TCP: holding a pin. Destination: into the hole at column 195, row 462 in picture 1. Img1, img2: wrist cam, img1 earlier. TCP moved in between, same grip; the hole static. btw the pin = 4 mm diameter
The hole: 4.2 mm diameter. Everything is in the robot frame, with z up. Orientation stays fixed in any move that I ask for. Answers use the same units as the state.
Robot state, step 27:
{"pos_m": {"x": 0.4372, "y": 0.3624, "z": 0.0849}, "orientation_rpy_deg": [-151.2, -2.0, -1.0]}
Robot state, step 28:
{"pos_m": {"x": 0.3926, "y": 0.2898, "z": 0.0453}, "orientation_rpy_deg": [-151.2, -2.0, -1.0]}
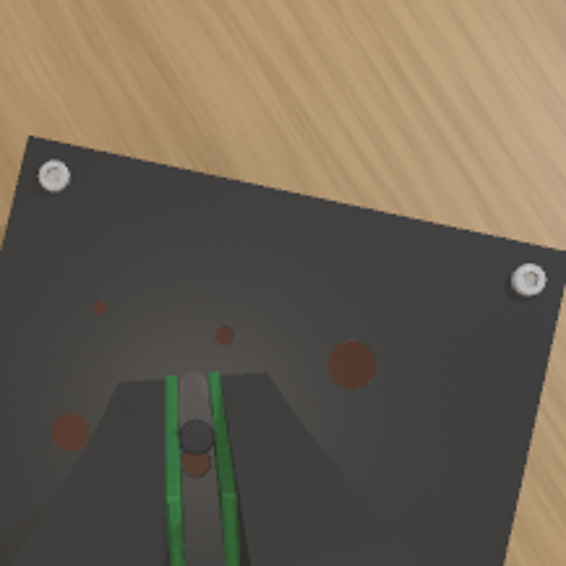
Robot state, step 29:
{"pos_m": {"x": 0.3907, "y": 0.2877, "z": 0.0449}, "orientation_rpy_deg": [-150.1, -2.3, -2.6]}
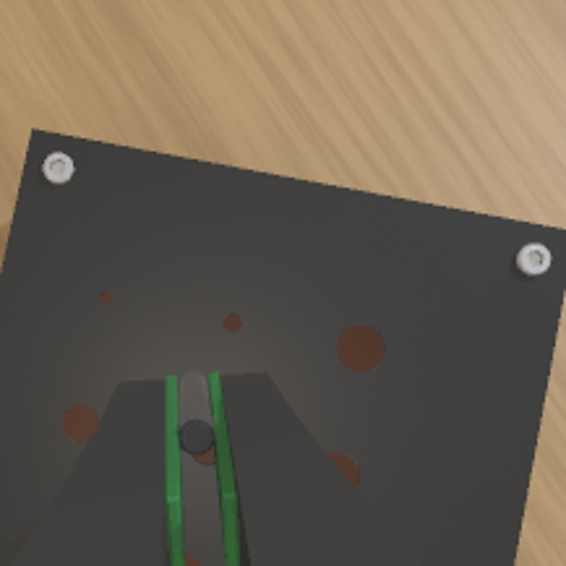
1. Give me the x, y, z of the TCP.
{"x": 0.3907, "y": 0.2877, "z": 0.0449}
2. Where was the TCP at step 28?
{"x": 0.3926, "y": 0.2898, "z": 0.0453}
